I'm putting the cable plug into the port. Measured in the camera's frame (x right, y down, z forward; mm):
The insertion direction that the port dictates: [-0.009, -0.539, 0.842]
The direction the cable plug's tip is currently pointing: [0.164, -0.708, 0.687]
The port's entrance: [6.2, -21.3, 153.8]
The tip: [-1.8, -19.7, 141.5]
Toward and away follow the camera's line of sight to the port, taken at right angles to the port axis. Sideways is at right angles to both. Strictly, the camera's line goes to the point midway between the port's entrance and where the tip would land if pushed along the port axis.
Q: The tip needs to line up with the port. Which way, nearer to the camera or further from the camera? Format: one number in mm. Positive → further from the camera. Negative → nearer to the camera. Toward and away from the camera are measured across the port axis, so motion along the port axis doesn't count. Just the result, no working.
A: 5.7
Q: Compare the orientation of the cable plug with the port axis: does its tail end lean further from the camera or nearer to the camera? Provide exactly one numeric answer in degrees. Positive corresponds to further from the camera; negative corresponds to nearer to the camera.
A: 13
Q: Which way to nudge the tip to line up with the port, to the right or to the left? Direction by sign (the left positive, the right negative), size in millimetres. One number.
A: -7.8
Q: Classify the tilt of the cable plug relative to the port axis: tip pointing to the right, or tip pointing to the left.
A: Right
